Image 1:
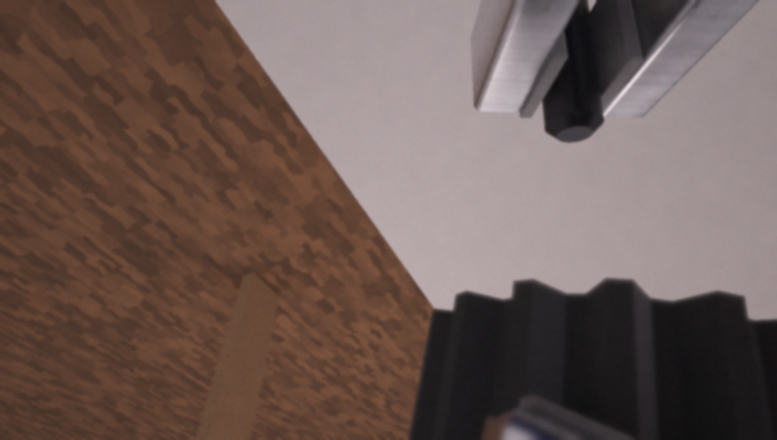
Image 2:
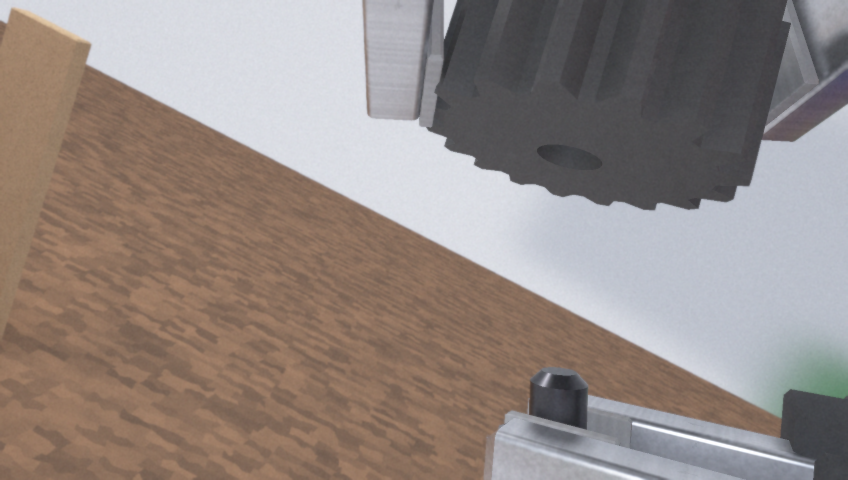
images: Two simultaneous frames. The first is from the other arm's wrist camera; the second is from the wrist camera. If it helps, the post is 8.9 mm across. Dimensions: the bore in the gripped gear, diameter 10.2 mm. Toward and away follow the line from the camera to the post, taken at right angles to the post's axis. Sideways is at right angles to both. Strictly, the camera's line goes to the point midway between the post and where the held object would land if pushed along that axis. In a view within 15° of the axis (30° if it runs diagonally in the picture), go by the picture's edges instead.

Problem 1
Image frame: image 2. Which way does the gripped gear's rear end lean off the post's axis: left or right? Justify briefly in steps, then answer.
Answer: Leading end at (568, 157)
20 mm back along its center line: (602, 42)
If it were straight, that would be at (572, 32)
The difference has a component of 30.9 px right
At about 6.6 px/mm, that's 30.9 / 6.6 = 4.7 mm
Its rear end leans asin(4.7 / 20) = 14° that way, so its leading end points left
Answer: right
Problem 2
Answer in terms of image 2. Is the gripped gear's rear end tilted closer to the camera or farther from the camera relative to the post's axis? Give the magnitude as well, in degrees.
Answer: farther, 9 degrees
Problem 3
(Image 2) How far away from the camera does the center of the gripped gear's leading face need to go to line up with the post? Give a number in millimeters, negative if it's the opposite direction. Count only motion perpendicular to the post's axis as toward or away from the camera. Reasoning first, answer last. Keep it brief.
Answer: Image 2: leading end at (568, 157), post at (559, 371)
Image 1: leading end at (610, 356), post at (574, 134)
Let g be the gap along the axis, d the offset away from image 2's camera, and s the offset to the right in image 2
s ≈ 0.5 mm
In image 2 it looks 32.6 mm out along the axis: 0.98 g + 0.21 d = 32.6
In image 1 it looks 1.3 mm across the axis (right is positive): -0.98 d + 0.19 s = 1.3
Solving: g = 33.5 mm, d = -1.2 mm
Answer: 1.2
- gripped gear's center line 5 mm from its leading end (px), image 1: (610, 395)
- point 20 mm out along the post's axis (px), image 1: (588, 258)
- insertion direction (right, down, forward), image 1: [0.03, -0.95, 0.31]
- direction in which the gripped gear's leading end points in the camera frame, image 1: [0.23, -0.84, 0.48]
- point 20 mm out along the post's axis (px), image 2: (563, 244)
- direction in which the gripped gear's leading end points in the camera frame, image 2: [-0.31, 0.95, -0.10]
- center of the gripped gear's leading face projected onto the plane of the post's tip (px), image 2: (562, 373)
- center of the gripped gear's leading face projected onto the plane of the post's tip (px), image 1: (583, 132)
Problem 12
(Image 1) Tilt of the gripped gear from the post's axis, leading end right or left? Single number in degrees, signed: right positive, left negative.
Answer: 6
